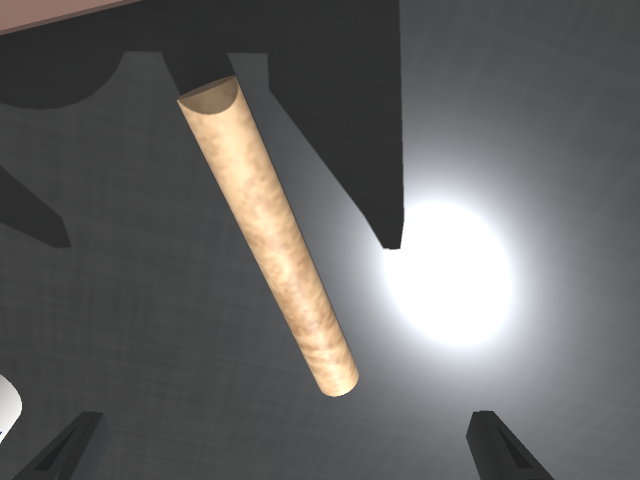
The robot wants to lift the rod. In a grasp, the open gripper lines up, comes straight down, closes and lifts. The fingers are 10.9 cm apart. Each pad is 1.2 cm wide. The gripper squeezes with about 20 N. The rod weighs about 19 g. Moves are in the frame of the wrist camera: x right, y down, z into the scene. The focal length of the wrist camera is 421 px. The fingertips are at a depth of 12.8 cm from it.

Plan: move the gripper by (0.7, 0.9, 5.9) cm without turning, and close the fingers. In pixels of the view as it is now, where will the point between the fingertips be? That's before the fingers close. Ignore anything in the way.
(316, 386)

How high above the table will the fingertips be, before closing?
0.6 cm

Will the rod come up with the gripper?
No.
